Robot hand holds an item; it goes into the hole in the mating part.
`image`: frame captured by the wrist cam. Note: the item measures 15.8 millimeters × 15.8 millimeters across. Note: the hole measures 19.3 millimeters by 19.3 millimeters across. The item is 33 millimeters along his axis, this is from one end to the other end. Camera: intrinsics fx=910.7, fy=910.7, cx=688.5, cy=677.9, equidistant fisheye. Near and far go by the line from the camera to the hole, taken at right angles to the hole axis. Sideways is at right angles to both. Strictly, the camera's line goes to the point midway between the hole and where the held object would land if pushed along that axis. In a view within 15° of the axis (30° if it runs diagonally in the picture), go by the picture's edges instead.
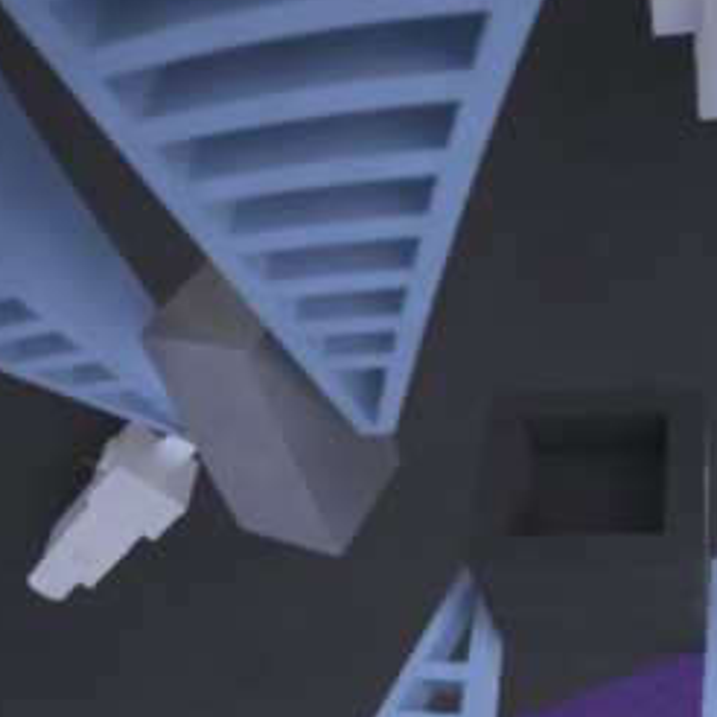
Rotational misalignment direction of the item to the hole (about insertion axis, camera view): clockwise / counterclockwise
clockwise
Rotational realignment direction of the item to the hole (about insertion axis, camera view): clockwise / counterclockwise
counterclockwise
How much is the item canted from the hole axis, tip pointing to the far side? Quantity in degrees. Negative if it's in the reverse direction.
-1
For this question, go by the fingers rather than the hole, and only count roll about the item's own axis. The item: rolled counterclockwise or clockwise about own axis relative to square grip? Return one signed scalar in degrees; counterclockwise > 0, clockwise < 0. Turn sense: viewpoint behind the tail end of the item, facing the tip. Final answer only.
-18
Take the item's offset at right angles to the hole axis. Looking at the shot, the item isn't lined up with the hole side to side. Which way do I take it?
Right
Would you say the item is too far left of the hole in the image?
Yes
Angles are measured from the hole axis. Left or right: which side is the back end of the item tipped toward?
Right
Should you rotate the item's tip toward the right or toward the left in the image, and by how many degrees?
Toward the right, 4°
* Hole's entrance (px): (589,471)
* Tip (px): (320,495)
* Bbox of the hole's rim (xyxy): [505, 412, 668, 537]
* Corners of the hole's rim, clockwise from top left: (522,417), (668,412), (664,532), (505,537)
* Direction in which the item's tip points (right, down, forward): [-0.02, 0.47, 0.88]
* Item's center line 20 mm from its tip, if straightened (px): (259,389)
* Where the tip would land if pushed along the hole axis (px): (330,510)
